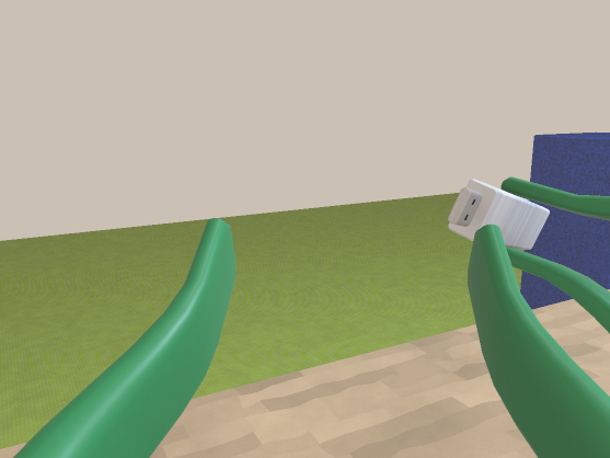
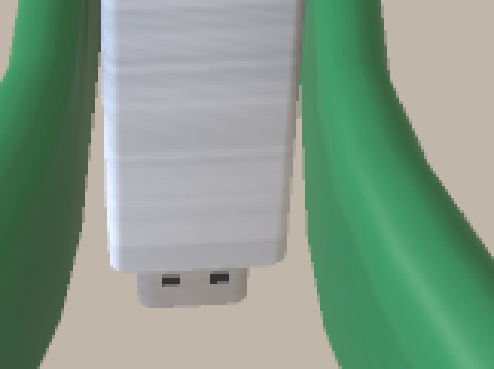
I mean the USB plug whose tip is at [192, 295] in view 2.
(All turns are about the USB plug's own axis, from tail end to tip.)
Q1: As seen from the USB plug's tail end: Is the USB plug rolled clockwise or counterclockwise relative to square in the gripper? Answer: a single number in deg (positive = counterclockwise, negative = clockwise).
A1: 6

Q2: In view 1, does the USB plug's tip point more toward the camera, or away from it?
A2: toward

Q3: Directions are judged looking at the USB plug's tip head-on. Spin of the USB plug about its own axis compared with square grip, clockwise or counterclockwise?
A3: clockwise
